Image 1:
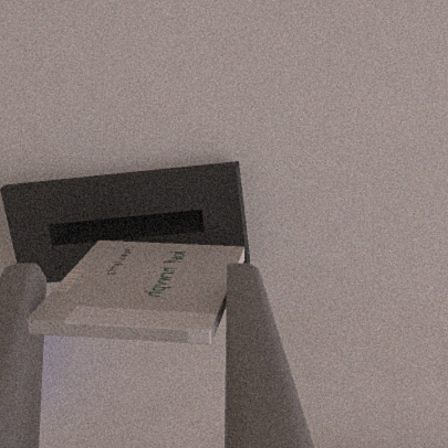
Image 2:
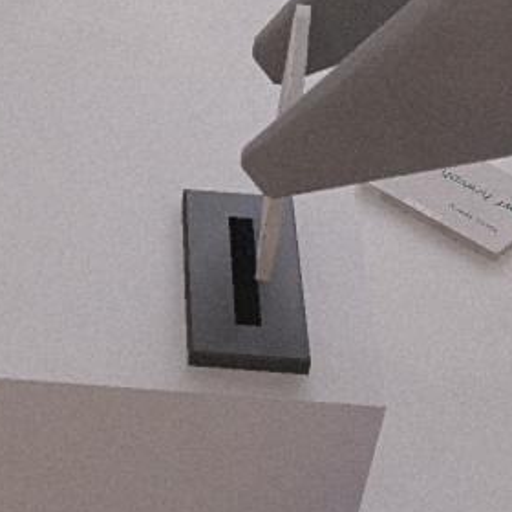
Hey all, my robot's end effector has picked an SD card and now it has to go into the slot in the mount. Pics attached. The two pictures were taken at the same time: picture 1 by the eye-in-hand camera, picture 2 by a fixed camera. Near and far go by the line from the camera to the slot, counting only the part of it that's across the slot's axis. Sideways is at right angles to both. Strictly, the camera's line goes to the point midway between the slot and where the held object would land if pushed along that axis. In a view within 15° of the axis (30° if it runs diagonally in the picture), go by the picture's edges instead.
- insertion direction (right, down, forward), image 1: [0.02, -0.38, 0.93]
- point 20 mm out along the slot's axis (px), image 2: (264, 159)
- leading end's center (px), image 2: (267, 225)
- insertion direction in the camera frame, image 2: [-0.04, 0.74, 0.67]
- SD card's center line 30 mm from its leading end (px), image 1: (121, 325)
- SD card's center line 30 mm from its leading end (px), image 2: (296, 68)
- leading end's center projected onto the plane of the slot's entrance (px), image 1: (173, 243)
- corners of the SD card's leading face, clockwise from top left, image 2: (266, 172), (279, 173), (269, 282), (254, 280)
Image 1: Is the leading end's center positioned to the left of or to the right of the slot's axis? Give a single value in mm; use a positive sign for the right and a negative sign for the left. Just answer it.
8
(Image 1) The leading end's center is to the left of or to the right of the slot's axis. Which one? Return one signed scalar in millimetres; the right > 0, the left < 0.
8
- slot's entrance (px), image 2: (244, 269)
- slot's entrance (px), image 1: (126, 227)
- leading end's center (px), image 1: (171, 249)
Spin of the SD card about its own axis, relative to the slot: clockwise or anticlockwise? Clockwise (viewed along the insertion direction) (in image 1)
clockwise
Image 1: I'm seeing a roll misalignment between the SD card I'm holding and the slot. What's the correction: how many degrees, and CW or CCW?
6° CCW
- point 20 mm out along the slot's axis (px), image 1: (103, 272)
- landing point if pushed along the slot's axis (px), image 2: (264, 240)
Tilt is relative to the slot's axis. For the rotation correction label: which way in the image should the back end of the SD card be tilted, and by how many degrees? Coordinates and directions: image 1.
Right, 6°
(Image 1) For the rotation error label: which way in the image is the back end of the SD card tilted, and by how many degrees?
Left, 6°
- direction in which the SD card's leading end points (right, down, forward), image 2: [-0.01, 0.67, 0.74]
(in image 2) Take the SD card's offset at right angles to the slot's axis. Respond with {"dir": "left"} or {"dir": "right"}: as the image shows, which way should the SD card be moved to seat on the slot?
{"dir": "left"}
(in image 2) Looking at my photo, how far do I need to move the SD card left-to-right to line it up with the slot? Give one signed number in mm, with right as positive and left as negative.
-2 mm
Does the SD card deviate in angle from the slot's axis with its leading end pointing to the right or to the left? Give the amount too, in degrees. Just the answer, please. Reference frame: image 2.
0 degrees
